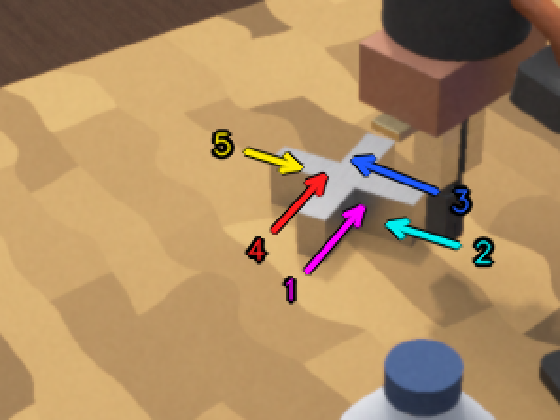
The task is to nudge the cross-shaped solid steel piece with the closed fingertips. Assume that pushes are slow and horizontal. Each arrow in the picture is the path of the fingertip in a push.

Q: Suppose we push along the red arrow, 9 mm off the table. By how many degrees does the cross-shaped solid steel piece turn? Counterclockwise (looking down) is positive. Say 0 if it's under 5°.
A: -39
